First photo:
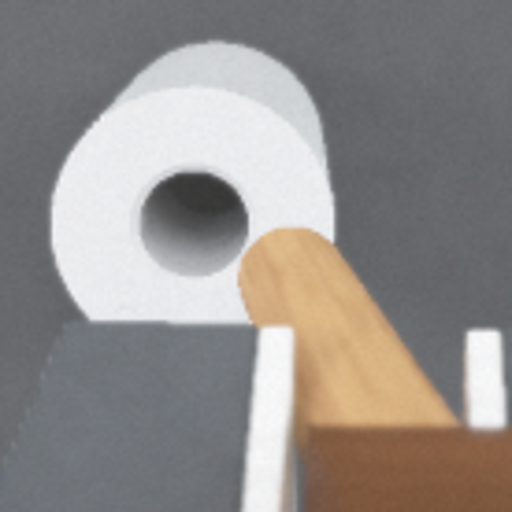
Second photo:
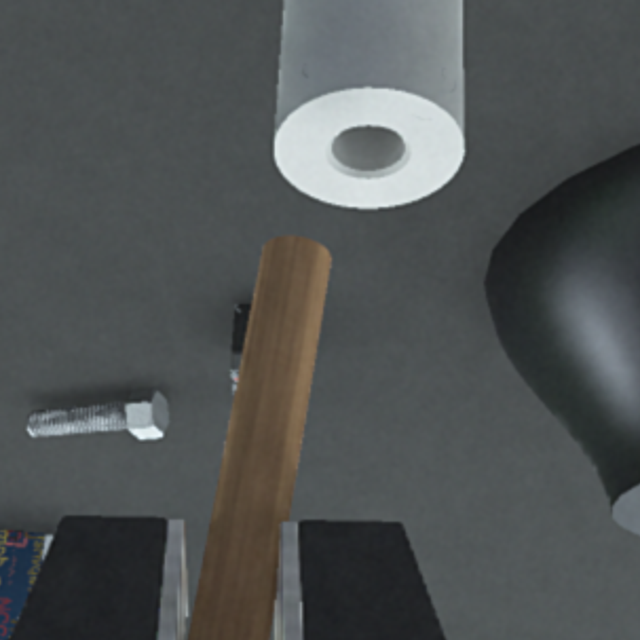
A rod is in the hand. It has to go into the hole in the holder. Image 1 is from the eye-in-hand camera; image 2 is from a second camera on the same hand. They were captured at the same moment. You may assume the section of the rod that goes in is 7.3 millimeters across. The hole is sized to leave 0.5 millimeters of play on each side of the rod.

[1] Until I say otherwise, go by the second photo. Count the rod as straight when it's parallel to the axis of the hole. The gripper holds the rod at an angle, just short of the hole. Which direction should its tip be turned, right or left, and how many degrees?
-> Left, 6 degrees

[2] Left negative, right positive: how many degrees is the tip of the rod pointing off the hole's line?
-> 6°

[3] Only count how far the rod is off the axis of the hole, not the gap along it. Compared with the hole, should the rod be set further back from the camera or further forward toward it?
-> Further back

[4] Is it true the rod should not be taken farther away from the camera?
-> No

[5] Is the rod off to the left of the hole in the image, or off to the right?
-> It's off to the left.

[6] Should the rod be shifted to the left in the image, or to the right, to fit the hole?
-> It should be shifted to the right.
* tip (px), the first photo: [291, 278]
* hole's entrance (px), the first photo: [193, 225]
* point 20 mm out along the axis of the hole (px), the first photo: [178, 277]
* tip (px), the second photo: [296, 255]
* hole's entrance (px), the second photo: [368, 153]
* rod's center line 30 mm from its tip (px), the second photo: [248, 527]
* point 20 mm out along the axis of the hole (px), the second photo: [363, 312]
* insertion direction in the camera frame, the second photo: [0.06, -0.93, 0.37]
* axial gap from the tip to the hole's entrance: 14 mm
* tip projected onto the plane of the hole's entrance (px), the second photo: [303, 142]
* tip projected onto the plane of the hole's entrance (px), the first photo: [291, 241]
